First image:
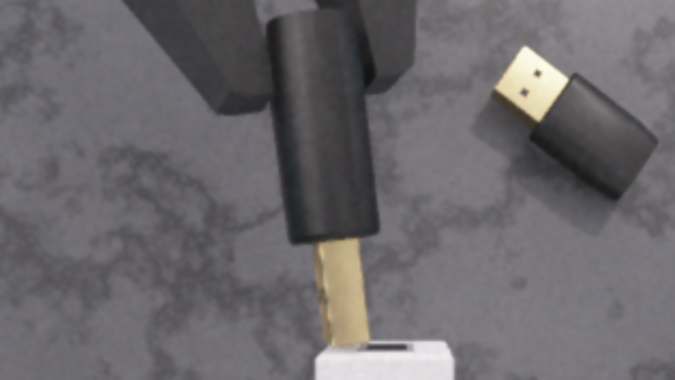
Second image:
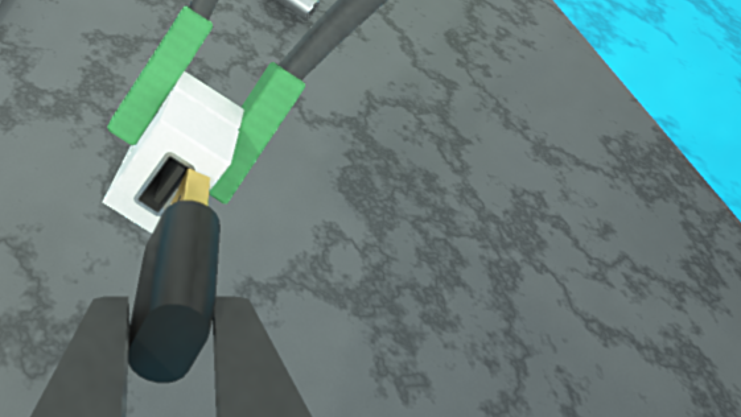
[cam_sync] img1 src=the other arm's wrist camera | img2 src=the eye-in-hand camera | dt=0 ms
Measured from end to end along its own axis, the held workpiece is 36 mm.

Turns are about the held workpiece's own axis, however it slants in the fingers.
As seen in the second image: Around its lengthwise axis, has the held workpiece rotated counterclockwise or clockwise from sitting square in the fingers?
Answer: Clockwise
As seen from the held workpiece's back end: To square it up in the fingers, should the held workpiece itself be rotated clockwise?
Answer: No
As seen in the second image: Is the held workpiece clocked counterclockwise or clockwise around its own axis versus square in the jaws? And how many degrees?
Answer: Clockwise, 21.9 deg
